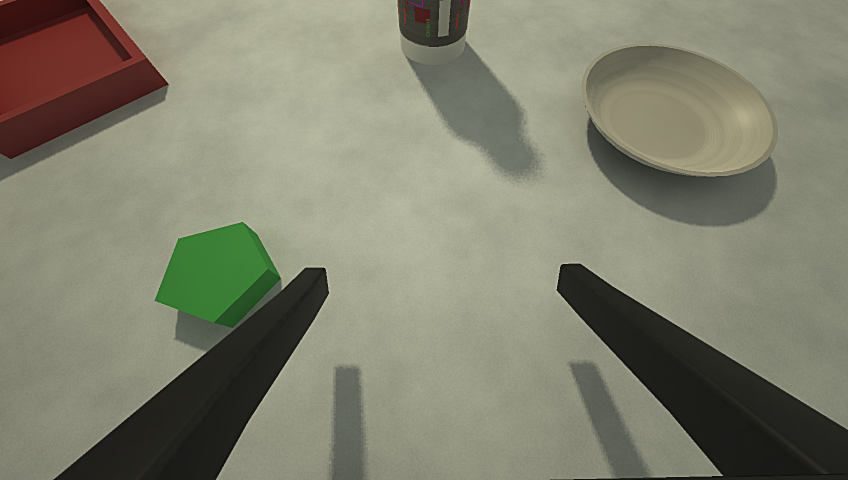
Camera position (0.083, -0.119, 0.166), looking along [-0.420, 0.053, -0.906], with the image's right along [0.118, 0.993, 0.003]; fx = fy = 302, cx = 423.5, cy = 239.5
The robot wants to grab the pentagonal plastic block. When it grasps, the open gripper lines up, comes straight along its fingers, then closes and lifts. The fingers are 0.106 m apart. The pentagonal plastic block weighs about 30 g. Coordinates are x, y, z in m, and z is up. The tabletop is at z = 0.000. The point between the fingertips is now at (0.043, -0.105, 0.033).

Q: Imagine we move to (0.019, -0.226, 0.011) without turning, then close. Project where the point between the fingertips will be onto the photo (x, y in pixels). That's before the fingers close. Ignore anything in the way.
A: (212, 276)

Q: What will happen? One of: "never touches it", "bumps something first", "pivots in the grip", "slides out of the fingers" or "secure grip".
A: secure grip

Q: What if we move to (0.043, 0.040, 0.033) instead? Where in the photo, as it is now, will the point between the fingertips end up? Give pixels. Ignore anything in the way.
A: (740, 246)

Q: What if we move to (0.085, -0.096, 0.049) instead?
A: (490, 376)
